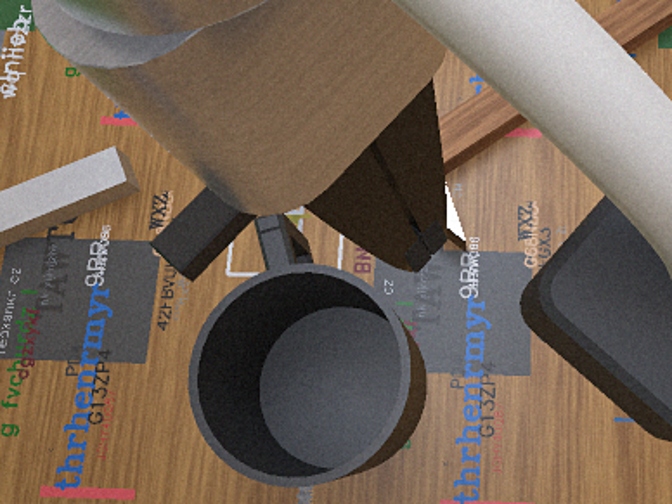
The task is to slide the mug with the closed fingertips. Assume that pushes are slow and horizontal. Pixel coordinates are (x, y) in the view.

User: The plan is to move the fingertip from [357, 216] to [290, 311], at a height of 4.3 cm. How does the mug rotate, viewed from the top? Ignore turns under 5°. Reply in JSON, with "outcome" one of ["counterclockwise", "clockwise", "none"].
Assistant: {"outcome": "counterclockwise"}
